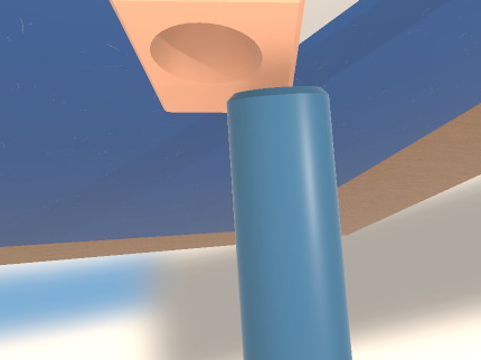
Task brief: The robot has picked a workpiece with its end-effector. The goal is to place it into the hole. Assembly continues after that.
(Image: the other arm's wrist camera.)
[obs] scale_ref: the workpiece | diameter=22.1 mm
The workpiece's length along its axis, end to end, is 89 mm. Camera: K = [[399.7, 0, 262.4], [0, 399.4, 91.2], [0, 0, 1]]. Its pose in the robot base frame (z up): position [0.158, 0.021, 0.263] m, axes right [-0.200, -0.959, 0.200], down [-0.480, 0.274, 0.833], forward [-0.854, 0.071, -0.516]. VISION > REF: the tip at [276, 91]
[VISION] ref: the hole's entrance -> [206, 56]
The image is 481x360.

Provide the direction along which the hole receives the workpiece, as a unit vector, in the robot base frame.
[0.03, -0.22, -0.98]
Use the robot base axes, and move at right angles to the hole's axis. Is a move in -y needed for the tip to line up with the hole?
no
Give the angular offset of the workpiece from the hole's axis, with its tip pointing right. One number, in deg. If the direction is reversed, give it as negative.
-6
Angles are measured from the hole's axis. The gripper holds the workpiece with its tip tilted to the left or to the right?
The tip is tilted to the left.
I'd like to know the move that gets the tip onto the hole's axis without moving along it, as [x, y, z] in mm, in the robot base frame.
[8.8, 13.1, -2.7]
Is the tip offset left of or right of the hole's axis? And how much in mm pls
right, 15.2 mm
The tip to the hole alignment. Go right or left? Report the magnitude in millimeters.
left, 15.2 mm
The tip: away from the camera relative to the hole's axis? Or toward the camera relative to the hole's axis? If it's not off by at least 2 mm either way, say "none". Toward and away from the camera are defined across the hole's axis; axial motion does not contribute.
away
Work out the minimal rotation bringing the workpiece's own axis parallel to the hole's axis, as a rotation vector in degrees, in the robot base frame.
[0, 22, -5]
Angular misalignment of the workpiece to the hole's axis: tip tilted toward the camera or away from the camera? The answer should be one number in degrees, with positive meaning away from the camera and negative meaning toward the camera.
-22
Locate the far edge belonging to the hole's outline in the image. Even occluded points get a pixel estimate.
[209, 83]
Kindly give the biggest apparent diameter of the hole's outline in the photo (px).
112 px
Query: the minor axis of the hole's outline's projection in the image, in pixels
60 px
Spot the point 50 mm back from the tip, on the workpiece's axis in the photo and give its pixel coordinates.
[295, 332]
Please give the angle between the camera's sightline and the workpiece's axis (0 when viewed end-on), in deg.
85°
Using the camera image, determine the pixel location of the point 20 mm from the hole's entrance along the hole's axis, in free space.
[198, 147]
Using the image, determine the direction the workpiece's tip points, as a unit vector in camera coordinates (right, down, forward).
[-0.07, -0.99, 0.09]
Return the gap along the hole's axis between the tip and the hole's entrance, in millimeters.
5.0 mm
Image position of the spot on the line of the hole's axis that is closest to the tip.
[205, 77]
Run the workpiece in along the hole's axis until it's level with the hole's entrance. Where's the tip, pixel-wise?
[276, 71]
